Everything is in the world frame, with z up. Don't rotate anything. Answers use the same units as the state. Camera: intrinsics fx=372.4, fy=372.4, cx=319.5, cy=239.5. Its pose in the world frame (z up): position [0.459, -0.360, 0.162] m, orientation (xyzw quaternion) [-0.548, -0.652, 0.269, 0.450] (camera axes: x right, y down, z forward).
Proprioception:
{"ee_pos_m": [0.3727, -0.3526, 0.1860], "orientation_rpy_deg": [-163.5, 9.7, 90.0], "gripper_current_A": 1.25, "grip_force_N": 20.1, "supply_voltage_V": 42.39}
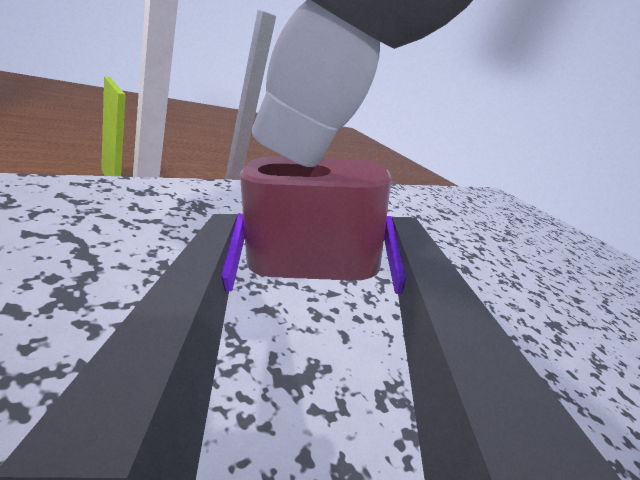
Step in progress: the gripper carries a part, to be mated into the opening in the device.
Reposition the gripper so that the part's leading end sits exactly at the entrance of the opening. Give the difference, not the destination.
[-0.0017, 0.0037, -0.0054]
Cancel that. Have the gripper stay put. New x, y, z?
[0.3727, -0.3526, 0.1860]
